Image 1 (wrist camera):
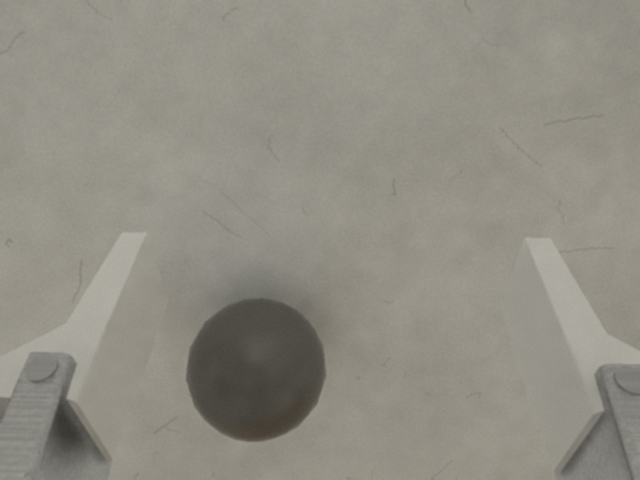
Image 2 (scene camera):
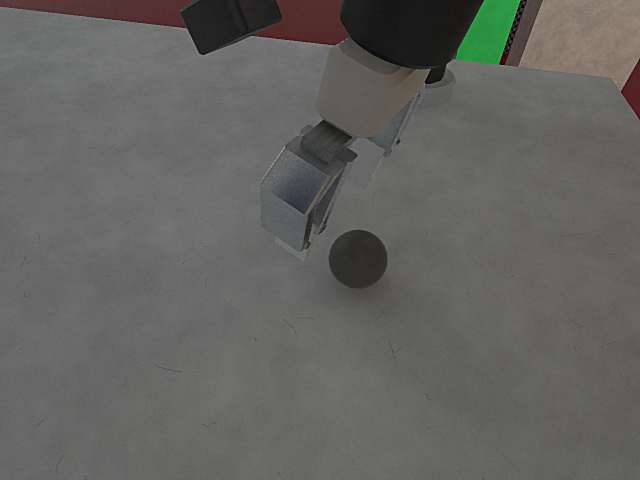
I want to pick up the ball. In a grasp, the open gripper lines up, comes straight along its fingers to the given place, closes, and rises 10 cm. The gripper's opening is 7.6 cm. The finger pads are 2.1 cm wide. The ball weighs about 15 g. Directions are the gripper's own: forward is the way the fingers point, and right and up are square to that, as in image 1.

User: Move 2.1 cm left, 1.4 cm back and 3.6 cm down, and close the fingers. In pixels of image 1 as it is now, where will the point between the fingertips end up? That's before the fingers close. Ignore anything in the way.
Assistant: (243, 415)

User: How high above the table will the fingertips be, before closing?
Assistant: 3.0 cm

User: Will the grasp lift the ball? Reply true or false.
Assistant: false

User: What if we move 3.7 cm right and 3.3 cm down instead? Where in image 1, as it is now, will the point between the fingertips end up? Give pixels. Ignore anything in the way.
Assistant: (477, 363)

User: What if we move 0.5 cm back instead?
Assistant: (332, 290)

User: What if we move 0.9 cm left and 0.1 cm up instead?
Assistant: (292, 266)
